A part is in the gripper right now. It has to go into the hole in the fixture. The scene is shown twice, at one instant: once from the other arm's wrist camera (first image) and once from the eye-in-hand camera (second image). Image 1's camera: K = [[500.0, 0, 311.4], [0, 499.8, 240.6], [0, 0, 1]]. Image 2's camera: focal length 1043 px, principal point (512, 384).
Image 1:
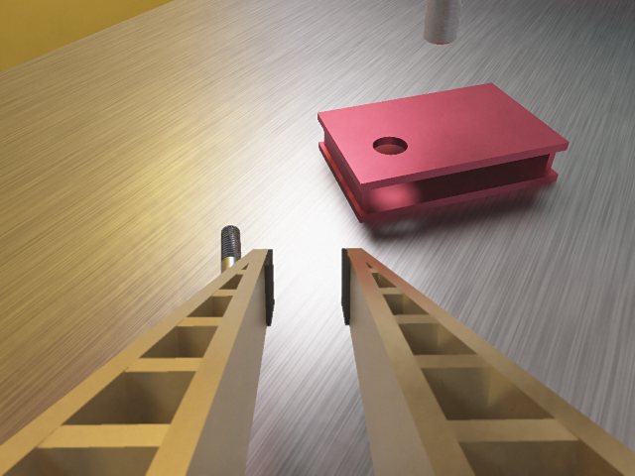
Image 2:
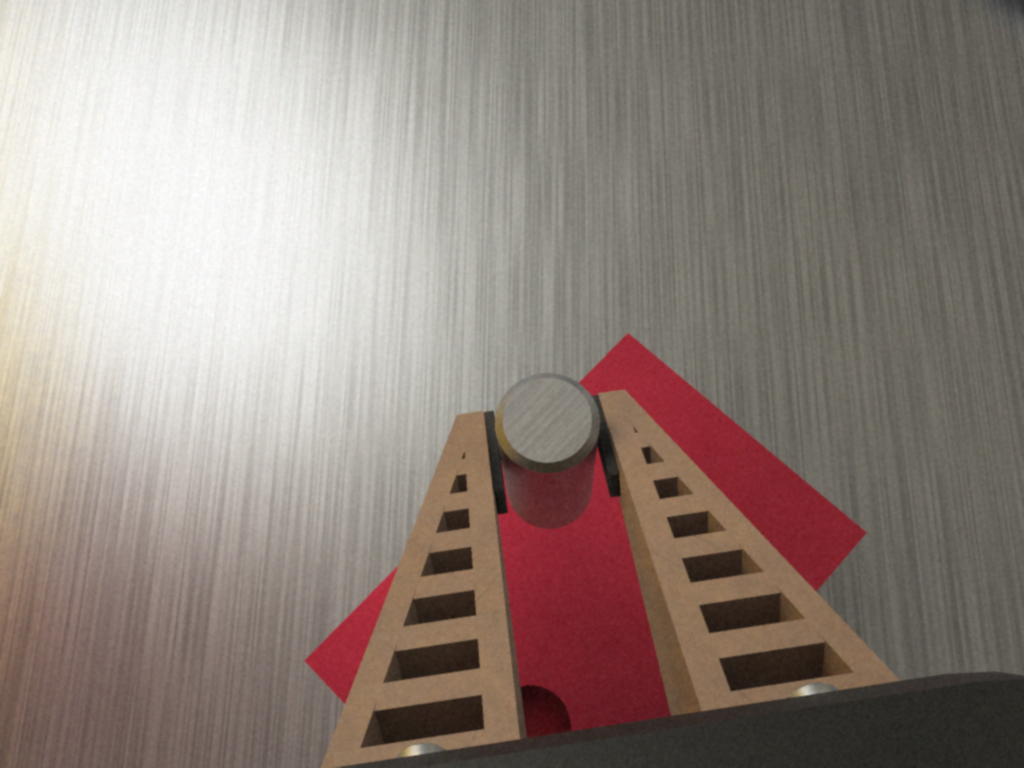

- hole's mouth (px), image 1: (390, 145)
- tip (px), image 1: (439, 39)
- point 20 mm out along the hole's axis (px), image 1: (392, 103)
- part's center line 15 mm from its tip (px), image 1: (443, 3)
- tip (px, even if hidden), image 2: (549, 488)
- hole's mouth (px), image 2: (530, 727)
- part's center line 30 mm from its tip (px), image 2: (547, 437)
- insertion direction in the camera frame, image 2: [0.04, 0.34, 0.94]
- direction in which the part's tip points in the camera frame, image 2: [0.04, 0.34, 0.94]
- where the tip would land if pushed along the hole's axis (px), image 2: (550, 530)
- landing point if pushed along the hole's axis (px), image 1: (430, 110)

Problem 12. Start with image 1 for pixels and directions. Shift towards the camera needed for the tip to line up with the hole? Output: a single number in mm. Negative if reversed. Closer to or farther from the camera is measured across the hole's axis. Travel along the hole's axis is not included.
34.4

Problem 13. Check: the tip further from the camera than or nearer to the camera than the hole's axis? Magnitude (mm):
further, 34.4 mm

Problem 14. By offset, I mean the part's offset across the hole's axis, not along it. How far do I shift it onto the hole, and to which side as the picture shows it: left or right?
16.8 mm to the left

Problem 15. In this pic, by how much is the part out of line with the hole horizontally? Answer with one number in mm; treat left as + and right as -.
-16.8 mm
